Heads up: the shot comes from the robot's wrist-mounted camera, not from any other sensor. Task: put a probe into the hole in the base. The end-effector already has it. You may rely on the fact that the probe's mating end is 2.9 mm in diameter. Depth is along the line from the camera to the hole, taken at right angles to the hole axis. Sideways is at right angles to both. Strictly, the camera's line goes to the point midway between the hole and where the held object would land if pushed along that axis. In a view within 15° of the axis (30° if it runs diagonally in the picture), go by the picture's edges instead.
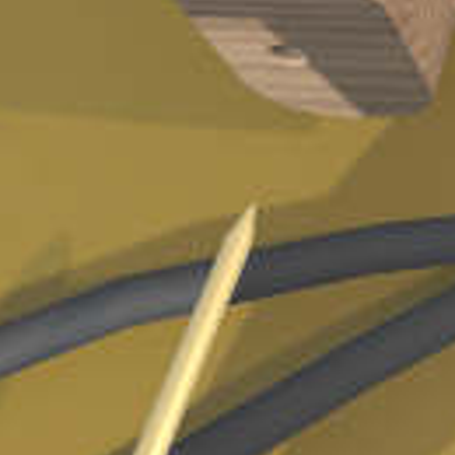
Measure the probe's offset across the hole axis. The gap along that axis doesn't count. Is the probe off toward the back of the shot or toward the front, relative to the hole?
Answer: Toward the back

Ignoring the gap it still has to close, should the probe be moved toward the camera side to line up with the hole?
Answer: Yes

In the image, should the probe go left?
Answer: Yes

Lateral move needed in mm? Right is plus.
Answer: -2.8 mm

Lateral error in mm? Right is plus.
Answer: 2.8 mm
